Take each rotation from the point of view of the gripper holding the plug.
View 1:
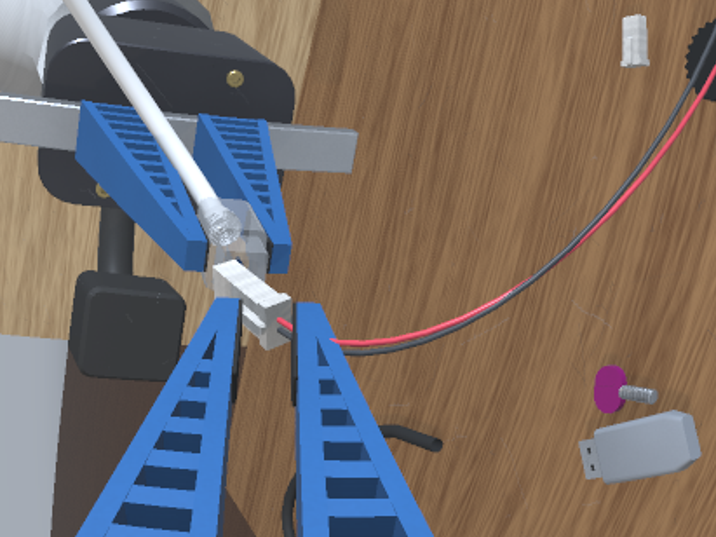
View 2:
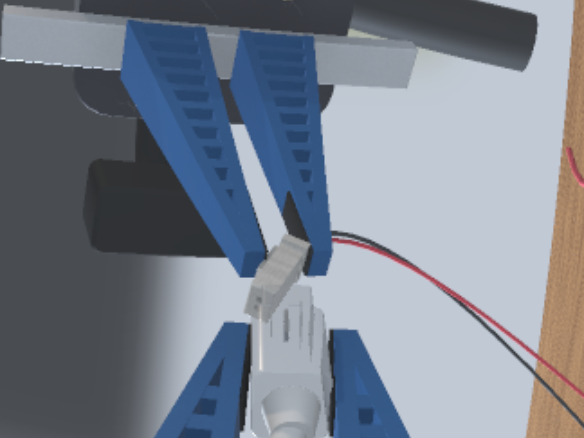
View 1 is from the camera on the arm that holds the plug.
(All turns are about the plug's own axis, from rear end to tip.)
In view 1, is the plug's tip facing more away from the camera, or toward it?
Away
